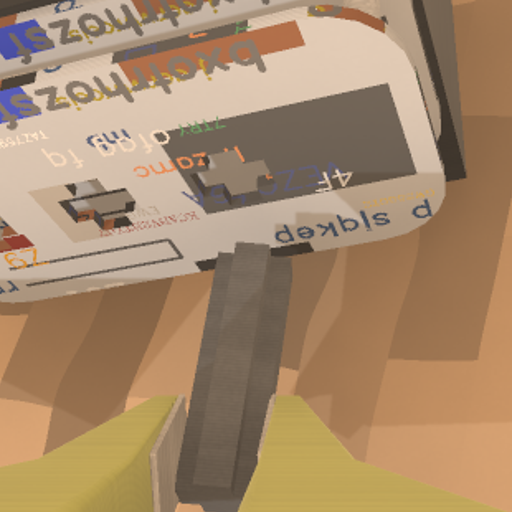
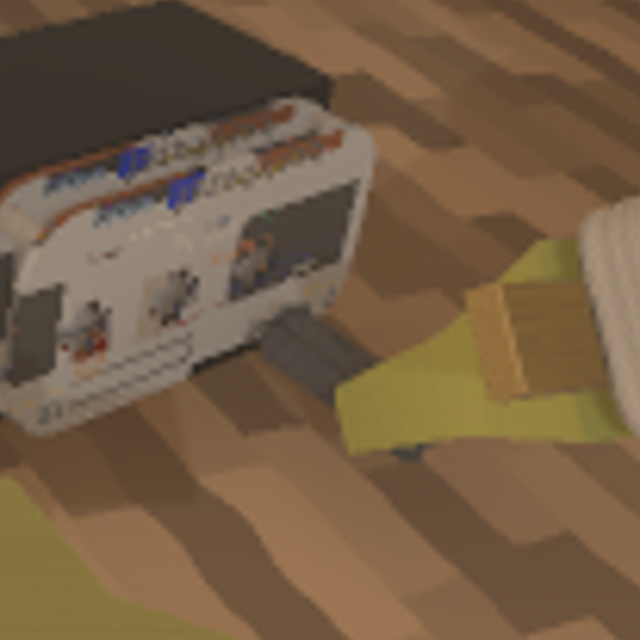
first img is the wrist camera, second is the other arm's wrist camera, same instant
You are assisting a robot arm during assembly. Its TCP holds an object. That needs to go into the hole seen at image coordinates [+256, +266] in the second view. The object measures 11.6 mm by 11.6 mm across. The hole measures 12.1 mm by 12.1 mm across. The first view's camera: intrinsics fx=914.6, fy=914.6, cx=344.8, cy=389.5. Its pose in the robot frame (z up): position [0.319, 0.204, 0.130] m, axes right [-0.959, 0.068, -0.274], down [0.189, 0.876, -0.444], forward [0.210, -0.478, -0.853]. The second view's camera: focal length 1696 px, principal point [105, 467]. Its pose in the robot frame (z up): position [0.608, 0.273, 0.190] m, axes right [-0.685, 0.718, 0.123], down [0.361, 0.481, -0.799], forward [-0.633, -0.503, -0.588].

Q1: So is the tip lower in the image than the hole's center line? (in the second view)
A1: yes

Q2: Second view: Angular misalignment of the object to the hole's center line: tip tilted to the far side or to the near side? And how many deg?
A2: 5° to the far side

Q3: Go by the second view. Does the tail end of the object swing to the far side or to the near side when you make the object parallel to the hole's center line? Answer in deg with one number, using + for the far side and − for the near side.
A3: 5

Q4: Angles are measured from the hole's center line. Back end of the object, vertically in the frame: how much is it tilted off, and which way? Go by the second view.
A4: 3°, down

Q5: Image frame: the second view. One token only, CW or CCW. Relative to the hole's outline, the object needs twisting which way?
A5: CCW

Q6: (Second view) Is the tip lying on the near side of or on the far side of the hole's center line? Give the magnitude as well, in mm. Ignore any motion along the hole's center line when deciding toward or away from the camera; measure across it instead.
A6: 6.2 mm to the far side
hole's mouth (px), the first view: [233, 179]
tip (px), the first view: [256, 264]
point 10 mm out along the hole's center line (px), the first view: [229, 230]
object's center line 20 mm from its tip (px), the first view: [237, 374]
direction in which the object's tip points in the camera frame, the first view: [0.09, -0.89, 0.44]
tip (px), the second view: [280, 330]
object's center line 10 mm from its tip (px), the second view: [314, 355]
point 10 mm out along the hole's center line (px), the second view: [293, 288]
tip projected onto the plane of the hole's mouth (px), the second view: [248, 310]
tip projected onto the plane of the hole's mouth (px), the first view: [258, 219]

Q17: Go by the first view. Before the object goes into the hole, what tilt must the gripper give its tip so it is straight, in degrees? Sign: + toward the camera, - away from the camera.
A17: -2°

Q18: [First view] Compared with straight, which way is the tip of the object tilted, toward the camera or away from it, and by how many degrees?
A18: Toward the camera, 2°
